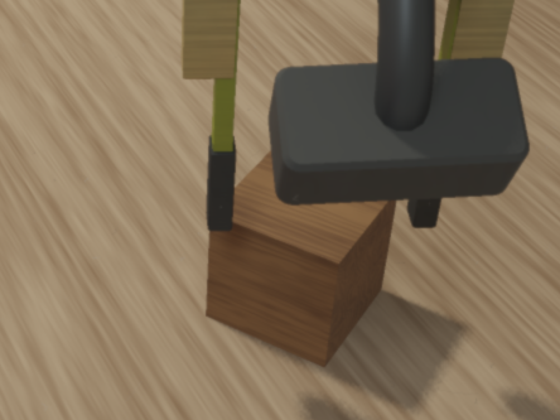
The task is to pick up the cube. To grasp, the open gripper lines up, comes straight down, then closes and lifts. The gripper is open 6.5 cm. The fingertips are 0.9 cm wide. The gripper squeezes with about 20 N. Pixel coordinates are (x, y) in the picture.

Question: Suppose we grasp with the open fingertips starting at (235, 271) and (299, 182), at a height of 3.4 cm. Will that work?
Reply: Yes
